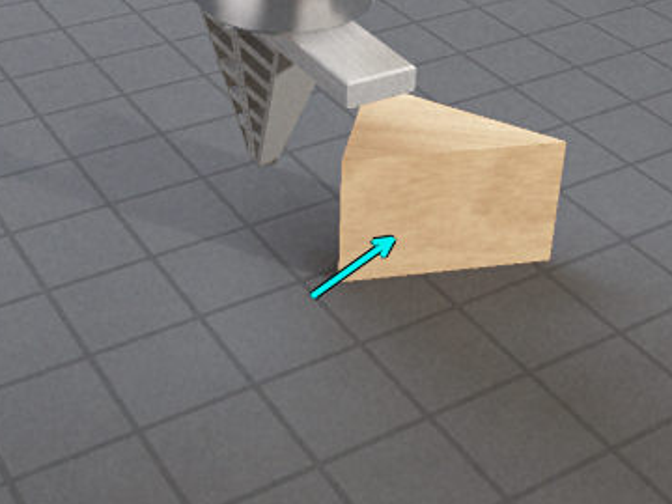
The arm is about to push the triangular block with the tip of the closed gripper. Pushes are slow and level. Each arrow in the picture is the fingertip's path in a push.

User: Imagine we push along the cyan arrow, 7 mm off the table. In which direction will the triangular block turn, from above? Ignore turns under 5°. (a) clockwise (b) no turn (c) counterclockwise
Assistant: a
